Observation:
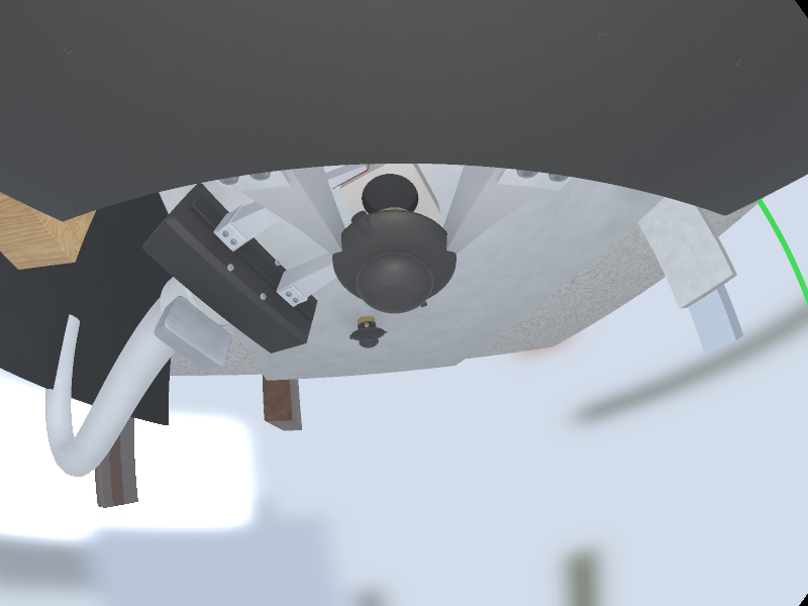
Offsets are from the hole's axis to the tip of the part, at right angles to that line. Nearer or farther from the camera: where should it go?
nearer
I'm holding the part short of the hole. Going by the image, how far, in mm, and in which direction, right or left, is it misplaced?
2 mm, right
